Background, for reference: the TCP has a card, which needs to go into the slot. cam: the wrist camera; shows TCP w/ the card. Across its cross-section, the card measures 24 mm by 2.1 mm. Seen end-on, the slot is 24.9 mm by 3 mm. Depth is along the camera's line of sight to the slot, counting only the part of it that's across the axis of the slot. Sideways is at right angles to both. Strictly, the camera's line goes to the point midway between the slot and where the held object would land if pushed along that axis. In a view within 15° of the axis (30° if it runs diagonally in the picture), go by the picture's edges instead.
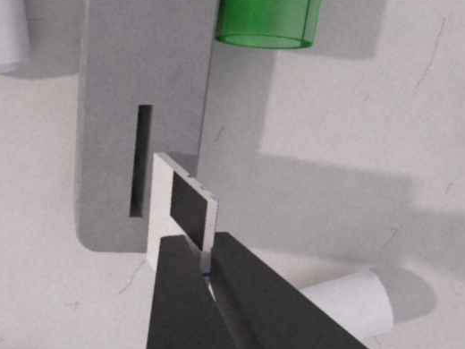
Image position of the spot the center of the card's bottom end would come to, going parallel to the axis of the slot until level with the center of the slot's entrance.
(153, 202)
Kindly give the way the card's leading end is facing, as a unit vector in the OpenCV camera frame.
[-0.16, -0.39, 0.91]
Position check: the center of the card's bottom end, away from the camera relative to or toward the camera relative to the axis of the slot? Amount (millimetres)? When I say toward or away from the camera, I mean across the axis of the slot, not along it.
9.4 mm away
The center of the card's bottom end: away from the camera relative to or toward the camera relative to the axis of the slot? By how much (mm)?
9.4 mm away
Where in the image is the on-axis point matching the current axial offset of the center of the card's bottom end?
(142, 167)
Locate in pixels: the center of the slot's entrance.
(140, 163)
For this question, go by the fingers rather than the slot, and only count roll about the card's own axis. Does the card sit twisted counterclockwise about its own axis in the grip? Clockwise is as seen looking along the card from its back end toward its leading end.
no
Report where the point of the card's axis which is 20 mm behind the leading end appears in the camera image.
(183, 241)
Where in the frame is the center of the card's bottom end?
(154, 206)
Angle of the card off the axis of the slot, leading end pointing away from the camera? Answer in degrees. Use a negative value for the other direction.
1
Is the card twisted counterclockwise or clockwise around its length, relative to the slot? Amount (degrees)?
1° counterclockwise
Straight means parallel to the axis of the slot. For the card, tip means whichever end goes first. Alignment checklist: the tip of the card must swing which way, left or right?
right
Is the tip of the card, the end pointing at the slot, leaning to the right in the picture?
No
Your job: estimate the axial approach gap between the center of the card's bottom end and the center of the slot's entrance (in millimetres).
2.5
